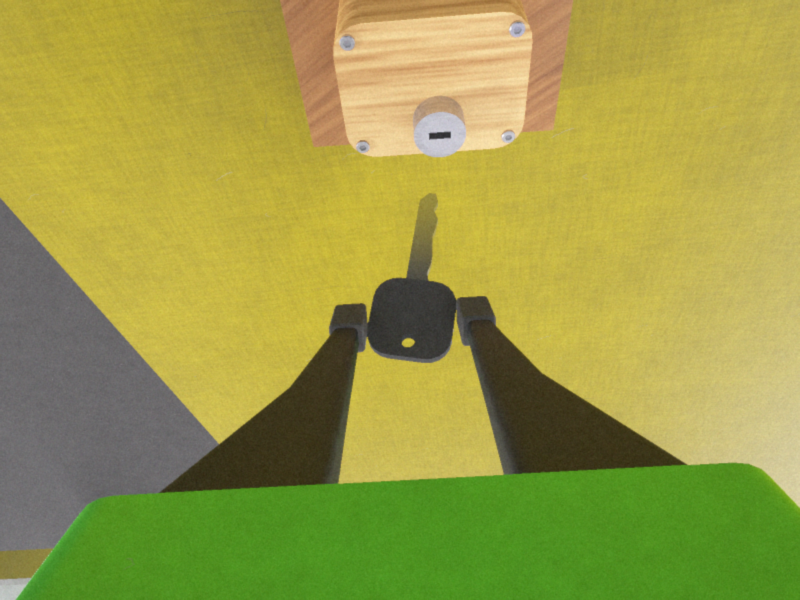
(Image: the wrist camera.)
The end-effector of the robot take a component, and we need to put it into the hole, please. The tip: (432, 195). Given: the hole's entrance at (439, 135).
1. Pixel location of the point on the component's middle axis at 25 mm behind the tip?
(421, 262)
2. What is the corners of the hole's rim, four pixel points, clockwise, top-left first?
(428, 132), (451, 131), (451, 138), (428, 139)
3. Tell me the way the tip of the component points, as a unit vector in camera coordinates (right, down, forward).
[0.16, -0.90, 0.42]
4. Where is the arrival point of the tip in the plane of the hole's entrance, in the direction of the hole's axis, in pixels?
(428, 139)
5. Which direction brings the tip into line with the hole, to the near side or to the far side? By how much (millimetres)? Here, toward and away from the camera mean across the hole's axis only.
1.4 mm to the near side
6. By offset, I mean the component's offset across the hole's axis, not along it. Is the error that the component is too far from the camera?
Yes
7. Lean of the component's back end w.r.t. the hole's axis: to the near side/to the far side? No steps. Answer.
far side
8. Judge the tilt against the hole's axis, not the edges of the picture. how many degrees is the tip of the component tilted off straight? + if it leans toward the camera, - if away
+13.5°
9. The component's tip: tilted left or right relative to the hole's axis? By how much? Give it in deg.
11.5 deg right
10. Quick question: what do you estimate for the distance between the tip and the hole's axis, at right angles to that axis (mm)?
4.4
